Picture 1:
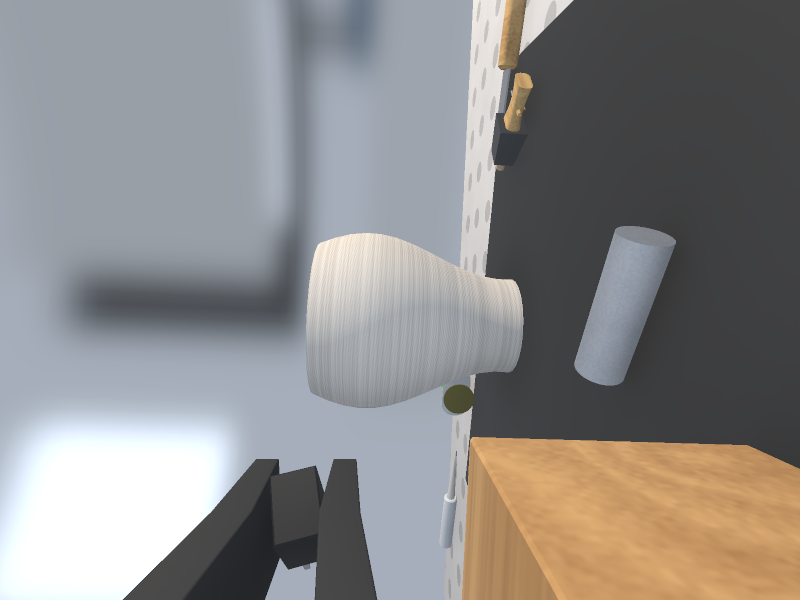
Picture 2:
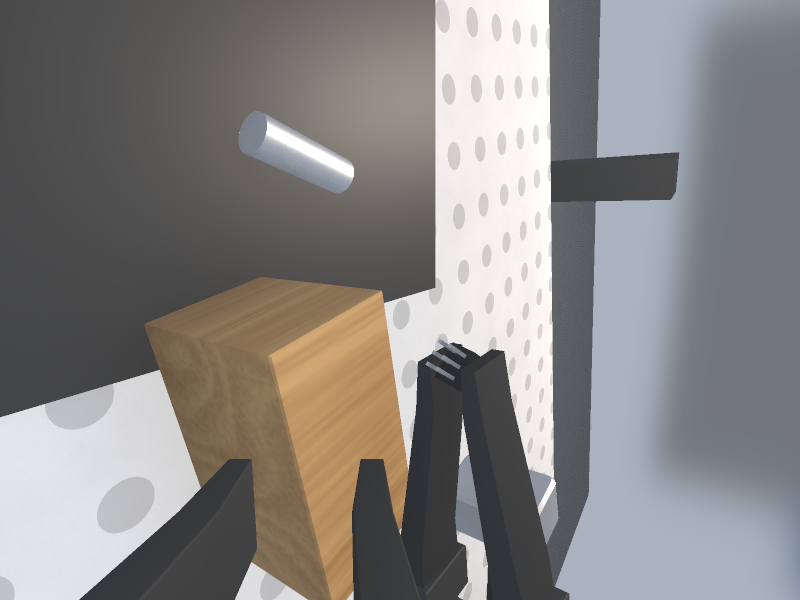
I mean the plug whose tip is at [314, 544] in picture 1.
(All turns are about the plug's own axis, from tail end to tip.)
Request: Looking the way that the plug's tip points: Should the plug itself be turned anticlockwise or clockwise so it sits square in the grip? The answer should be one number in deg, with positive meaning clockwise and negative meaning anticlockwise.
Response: 14
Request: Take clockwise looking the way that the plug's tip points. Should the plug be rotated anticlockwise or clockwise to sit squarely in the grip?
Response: clockwise
